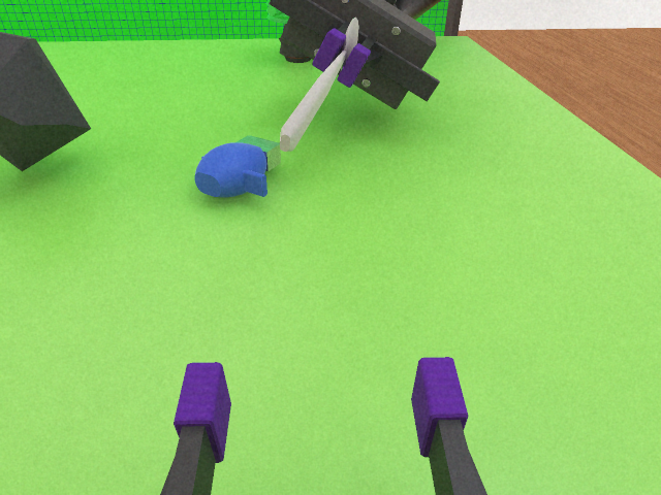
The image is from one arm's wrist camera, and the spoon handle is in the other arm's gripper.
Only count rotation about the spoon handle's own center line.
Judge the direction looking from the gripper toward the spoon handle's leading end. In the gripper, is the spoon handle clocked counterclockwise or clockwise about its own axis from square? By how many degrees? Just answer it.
clockwise, 19°
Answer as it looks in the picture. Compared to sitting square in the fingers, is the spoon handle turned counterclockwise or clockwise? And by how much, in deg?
counterclockwise, 19°
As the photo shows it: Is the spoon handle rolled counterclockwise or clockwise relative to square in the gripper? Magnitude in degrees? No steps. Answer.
counterclockwise, 19°
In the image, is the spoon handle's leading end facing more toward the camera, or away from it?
toward
